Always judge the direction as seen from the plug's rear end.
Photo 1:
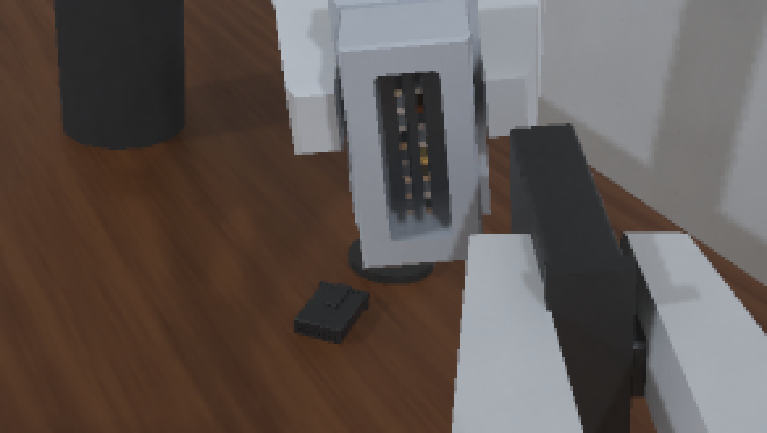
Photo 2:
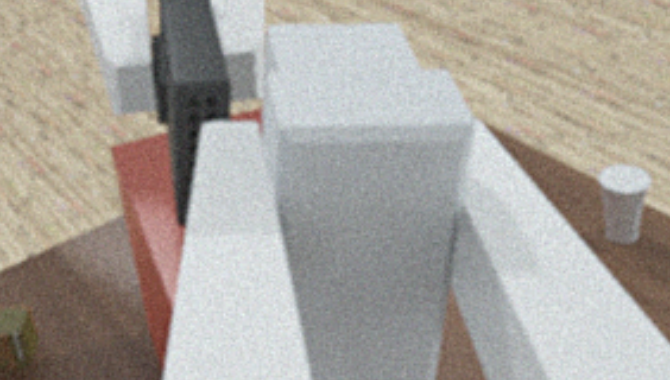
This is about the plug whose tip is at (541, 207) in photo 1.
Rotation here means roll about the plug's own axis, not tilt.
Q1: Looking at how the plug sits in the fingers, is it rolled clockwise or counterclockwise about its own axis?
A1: counterclockwise
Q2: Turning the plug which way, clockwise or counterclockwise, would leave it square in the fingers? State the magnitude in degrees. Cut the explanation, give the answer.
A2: clockwise, 4°
